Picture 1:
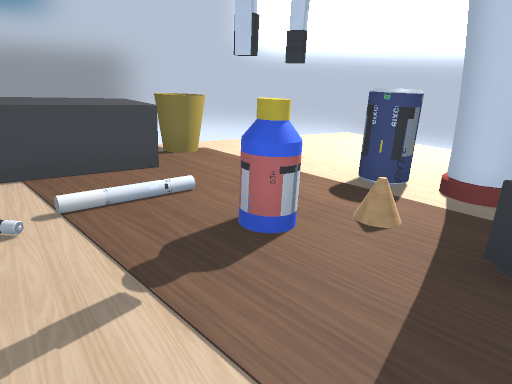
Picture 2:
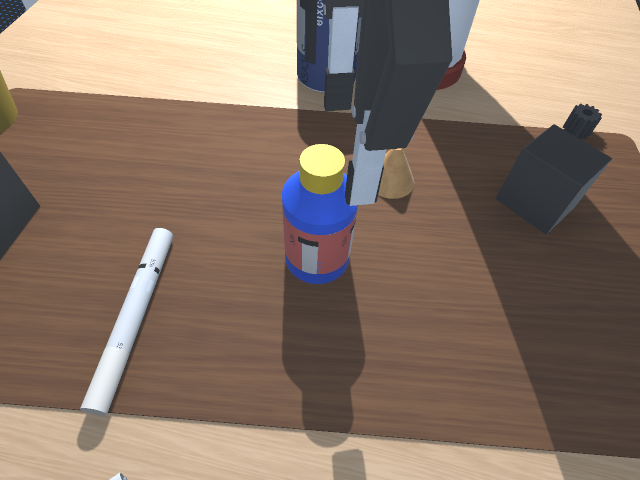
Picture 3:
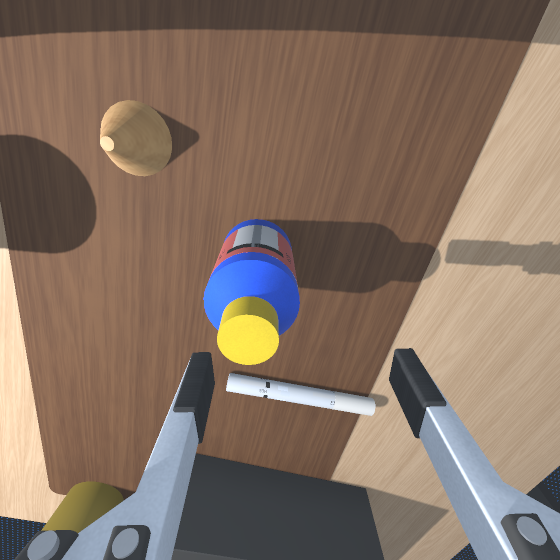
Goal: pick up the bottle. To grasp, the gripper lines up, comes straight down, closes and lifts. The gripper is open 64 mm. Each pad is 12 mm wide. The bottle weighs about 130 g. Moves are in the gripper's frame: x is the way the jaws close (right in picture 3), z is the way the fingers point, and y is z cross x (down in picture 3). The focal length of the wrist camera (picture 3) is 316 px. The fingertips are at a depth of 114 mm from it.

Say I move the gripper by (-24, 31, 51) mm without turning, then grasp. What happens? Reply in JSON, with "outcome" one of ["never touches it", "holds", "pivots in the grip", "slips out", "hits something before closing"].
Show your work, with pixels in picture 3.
Open fingertips: (190, 347) and (308, 344)
Their height above the table: 86 mm
Way in: clear.
The fingers overlap it by 4 mm from their tips.
They meet a corner or a slope.
That's too steep for friction to hold.
Answer: {"outcome": "slips out"}

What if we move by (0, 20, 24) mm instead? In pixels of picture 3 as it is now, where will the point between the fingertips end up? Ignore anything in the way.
(296, 364)

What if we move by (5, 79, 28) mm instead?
(303, 441)

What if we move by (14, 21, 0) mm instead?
(338, 406)

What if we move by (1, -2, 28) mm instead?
(299, 318)
